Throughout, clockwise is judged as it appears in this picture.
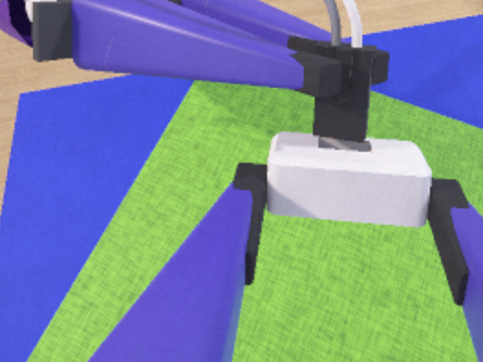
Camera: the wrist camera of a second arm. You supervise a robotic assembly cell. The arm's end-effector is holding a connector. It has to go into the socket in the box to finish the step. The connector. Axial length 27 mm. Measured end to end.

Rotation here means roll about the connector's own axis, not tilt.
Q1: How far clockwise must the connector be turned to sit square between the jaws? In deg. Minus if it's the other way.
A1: 30
